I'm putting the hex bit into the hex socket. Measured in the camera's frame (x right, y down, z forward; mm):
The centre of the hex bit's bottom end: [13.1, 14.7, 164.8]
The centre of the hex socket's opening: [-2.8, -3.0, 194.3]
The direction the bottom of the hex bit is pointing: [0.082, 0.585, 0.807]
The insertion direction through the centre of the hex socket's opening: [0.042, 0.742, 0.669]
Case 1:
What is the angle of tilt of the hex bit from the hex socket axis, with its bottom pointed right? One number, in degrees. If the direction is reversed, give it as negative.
2
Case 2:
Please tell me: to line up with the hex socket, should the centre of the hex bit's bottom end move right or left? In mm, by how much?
left, 16.2 mm
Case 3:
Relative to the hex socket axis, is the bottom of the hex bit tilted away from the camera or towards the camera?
away
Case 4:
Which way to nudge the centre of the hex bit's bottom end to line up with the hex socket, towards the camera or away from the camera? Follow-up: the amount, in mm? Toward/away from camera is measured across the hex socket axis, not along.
away, 33.8 mm
